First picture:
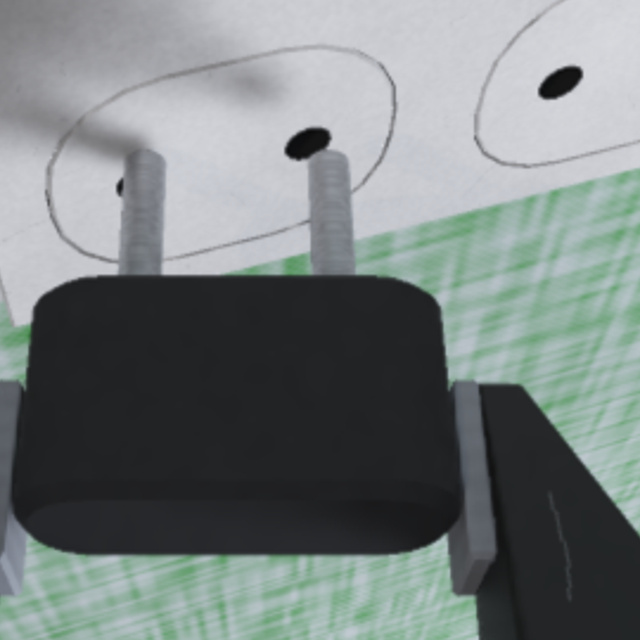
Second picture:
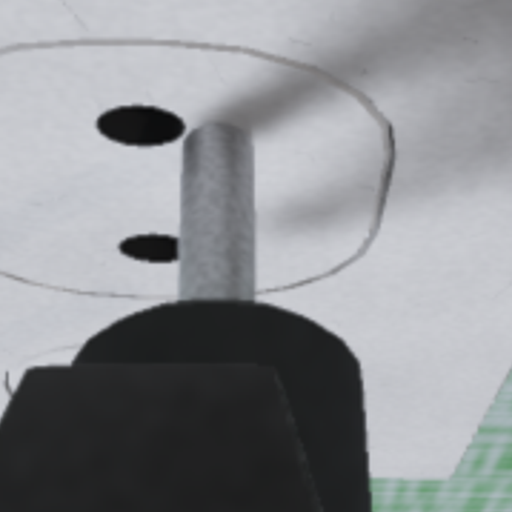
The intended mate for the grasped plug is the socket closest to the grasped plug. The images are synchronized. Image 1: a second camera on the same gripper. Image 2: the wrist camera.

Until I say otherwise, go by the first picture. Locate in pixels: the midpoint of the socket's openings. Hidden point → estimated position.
(225, 163)

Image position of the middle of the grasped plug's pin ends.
(237, 159)

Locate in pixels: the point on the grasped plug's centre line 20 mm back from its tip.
(237, 322)

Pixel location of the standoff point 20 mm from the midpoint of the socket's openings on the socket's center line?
(282, 313)

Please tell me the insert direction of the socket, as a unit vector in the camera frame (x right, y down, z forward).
[-0.29, -0.83, 0.47]

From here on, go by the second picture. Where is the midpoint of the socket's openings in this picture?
(148, 193)

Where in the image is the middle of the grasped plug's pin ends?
(218, 243)

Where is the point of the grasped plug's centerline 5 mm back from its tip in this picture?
(218, 303)

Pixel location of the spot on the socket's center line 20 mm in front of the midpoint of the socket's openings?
(136, 489)

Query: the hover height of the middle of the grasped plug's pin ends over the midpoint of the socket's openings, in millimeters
3.4 mm

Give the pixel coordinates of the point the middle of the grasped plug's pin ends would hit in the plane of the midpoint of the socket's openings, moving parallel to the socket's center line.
(219, 195)

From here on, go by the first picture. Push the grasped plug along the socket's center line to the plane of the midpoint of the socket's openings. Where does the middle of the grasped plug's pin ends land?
(227, 135)

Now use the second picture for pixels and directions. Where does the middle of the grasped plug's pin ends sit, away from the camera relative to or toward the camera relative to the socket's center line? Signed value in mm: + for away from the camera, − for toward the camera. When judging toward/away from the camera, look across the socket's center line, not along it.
0.1

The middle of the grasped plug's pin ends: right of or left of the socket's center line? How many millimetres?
right, 4.7 mm

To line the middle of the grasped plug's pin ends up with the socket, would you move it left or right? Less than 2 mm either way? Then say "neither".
left

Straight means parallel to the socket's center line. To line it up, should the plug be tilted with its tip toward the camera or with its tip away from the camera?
Tilt it 17° with its tip toward the camera.

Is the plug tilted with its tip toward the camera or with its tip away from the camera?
It's tilted 17° with its tip away from the camera.

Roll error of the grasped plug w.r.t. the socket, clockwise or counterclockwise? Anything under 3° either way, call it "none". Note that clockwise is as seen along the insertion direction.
none
